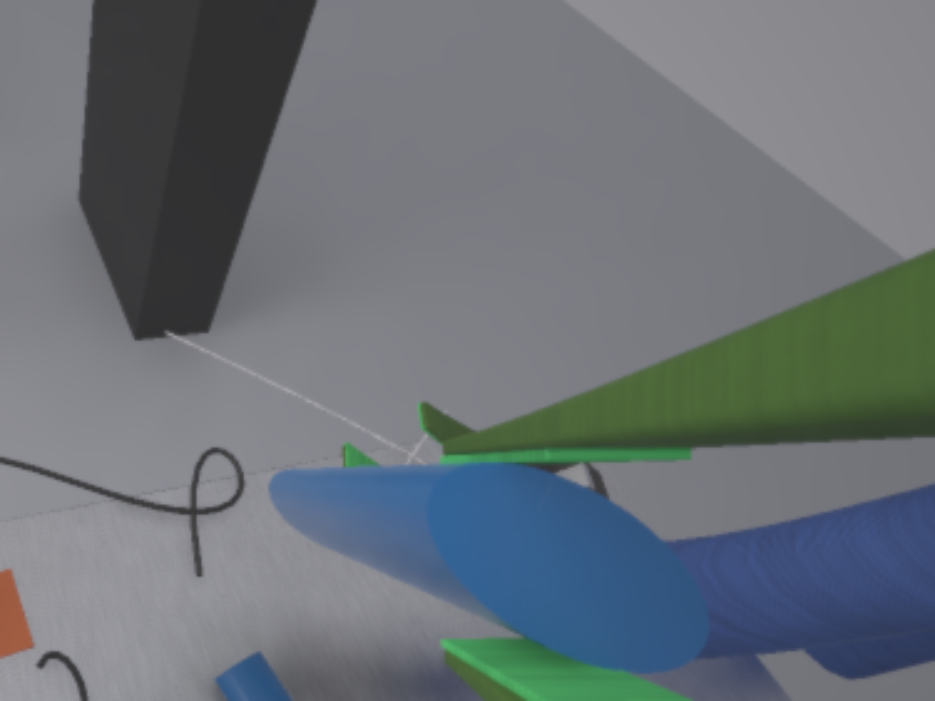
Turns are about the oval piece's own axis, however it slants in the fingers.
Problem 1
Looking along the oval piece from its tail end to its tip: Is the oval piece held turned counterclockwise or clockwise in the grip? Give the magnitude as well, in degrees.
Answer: 31.2° clockwise

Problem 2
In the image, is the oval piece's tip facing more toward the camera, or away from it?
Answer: Away

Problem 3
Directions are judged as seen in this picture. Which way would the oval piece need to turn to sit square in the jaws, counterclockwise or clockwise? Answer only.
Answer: Counterclockwise
